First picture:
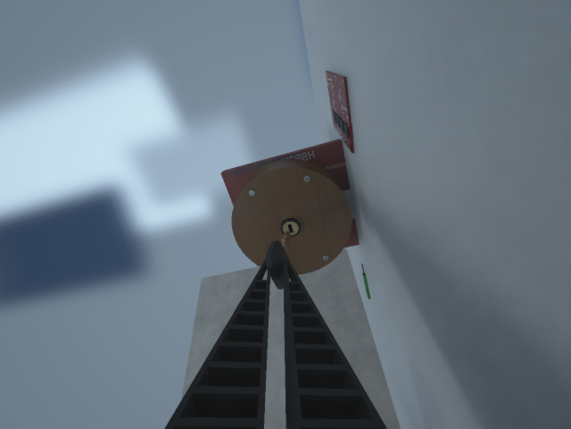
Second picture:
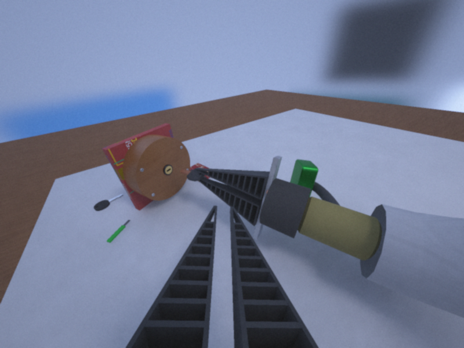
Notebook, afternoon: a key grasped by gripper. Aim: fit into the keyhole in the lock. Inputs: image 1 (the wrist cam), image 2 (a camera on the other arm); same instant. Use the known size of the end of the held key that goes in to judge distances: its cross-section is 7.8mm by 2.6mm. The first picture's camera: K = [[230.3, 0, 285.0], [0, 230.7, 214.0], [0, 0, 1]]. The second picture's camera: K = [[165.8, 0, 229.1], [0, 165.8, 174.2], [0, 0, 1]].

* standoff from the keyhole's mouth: 21 mm
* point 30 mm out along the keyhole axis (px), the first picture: [289, 246]
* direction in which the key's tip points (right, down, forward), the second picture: [-0.81, -0.15, 0.57]
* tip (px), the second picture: [180, 170]
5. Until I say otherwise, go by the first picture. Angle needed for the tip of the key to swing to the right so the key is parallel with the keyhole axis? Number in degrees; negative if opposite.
-7.0
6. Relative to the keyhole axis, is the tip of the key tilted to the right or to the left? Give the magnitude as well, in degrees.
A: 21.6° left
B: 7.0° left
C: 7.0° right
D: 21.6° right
C
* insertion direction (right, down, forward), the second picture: [-0.85, -0.24, 0.46]
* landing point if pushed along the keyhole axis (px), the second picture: [172, 167]
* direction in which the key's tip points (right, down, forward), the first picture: [0.16, -0.48, 0.86]
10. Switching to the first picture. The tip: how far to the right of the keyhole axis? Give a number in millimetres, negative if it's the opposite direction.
-2
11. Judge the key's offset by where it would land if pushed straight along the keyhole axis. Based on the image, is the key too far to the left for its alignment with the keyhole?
Yes
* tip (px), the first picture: [287, 232]
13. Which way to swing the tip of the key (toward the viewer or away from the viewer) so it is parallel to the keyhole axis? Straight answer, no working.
away
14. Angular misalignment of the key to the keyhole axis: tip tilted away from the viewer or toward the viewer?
toward
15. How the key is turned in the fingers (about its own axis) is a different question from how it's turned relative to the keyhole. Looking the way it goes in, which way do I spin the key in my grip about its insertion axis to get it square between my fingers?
Clockwise
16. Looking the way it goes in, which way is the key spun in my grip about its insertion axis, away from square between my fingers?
Counterclockwise
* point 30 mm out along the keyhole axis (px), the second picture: [181, 174]
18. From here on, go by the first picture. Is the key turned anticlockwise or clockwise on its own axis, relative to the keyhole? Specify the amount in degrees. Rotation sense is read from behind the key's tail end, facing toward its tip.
Unclear from this view: somewhere between 7.0° clockwise and 23.0° anticlockwise. A closer look or another angle would help.
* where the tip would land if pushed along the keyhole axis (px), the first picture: [288, 221]
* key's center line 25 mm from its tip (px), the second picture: [191, 172]
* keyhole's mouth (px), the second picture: [168, 170]
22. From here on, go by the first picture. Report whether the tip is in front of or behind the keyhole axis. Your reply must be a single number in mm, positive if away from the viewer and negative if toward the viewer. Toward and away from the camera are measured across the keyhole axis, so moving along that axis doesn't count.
-7
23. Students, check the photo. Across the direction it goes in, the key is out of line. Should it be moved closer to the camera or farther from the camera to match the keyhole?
Farther
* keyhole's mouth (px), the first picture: [290, 228]
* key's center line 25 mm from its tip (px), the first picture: [282, 252]
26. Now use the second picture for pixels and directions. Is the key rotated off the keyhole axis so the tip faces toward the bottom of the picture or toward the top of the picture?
down
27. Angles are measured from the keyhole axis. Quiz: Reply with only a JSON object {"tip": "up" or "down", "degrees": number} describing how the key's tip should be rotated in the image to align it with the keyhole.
{"tip": "up", "degrees": 3.8}
